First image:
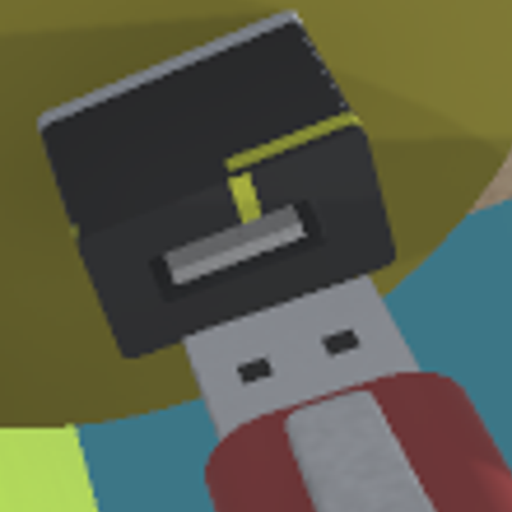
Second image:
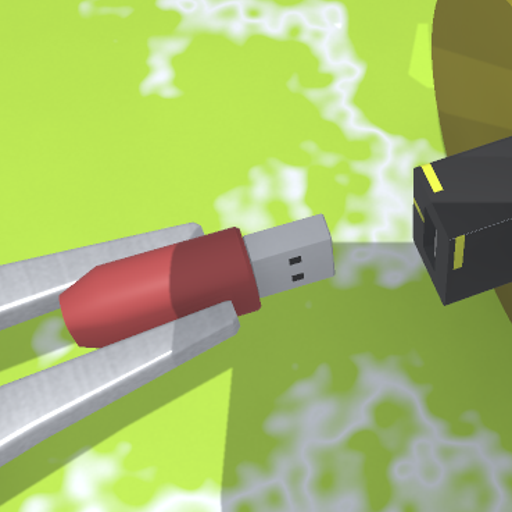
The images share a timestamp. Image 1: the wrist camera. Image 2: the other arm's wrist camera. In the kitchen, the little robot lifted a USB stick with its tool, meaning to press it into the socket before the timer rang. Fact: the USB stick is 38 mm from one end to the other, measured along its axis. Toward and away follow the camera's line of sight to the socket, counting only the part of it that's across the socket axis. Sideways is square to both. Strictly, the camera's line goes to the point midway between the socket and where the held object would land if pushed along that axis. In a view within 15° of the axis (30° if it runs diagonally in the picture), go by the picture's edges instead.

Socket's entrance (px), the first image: (237, 252)
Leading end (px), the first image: (279, 329)
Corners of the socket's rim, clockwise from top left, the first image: (147, 260), (315, 196), (328, 243), (164, 304)
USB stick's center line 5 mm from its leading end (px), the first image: (301, 375)
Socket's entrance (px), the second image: (429, 239)
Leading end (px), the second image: (329, 245)
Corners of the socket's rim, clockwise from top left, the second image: (424, 204), (436, 230), (434, 272), (423, 247)
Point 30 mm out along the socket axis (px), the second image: (235, 306)
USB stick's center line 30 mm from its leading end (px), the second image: (128, 304)
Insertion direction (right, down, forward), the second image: [0.93, -0.32, 0.19]
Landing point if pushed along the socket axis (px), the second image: (418, 215)
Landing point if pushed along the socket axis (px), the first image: (225, 206)
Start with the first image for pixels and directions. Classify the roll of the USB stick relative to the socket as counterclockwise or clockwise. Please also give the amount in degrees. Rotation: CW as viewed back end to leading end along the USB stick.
Clockwise, 2 degrees
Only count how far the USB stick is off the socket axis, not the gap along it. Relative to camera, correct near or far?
Far
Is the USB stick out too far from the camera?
No
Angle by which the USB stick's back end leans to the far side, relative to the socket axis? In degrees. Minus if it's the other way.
-2
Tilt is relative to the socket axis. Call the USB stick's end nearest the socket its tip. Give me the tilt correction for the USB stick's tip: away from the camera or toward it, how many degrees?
Toward the camera, 2°
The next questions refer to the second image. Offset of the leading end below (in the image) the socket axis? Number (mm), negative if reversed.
-4.0
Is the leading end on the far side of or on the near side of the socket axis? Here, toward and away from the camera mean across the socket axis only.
Far side
